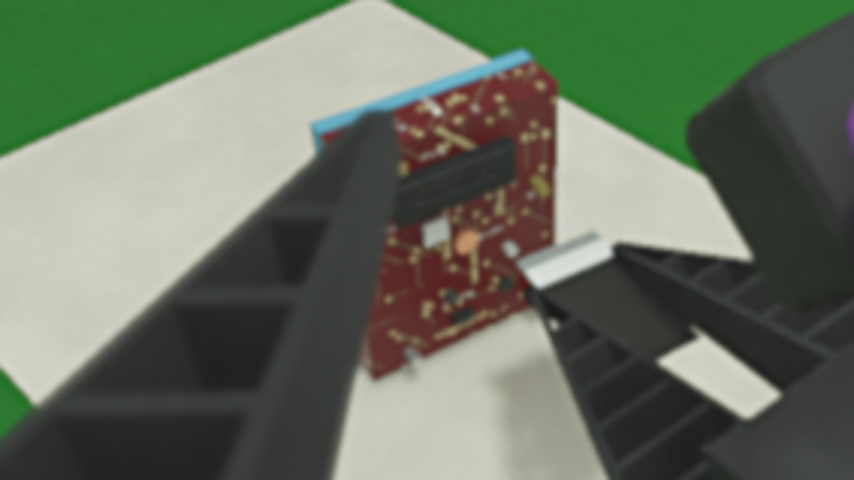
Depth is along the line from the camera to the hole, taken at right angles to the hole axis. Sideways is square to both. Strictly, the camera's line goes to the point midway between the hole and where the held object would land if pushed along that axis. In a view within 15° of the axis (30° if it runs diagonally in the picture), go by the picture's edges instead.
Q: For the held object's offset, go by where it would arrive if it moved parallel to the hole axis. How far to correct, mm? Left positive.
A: 7.1 mm

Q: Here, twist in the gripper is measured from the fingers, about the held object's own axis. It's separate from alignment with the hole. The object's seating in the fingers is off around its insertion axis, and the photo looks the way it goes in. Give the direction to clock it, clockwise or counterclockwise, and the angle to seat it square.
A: counterclockwise, 11°

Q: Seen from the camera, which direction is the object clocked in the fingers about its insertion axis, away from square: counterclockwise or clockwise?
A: clockwise

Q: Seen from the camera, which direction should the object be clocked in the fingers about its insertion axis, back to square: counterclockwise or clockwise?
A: counterclockwise

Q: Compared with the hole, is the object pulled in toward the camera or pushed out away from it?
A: Pushed out
